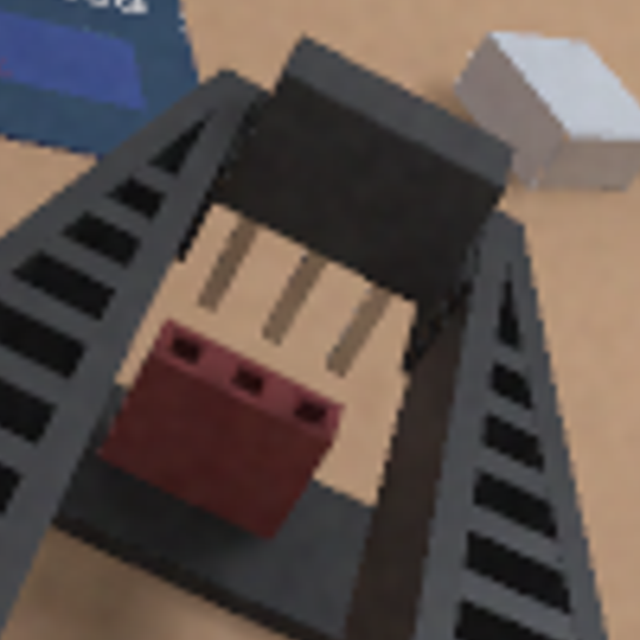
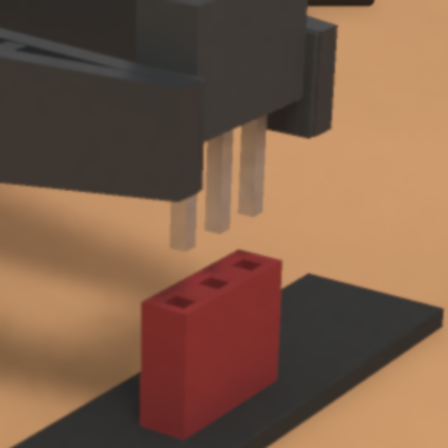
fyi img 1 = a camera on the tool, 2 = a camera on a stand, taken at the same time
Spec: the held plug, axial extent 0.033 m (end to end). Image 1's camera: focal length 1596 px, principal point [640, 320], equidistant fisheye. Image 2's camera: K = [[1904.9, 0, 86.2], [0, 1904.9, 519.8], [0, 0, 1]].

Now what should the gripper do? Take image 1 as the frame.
It's lined up and straight, so push it straight in.
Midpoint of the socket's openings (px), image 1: [249, 380]
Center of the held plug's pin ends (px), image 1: [271, 335]
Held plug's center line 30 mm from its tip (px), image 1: [391, 129]
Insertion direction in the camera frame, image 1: [-0.53, 0.69, 0.49]
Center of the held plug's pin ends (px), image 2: [217, 229]
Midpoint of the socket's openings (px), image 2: [213, 280]
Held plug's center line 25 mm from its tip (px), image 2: [223, 40]
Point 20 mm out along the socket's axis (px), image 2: [217, 134]
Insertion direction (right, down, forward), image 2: [0.01, 0.87, 0.49]
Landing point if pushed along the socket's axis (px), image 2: [215, 280]
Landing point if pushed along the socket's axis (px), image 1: [246, 378]
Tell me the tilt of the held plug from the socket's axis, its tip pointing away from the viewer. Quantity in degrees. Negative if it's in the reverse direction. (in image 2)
-0.4
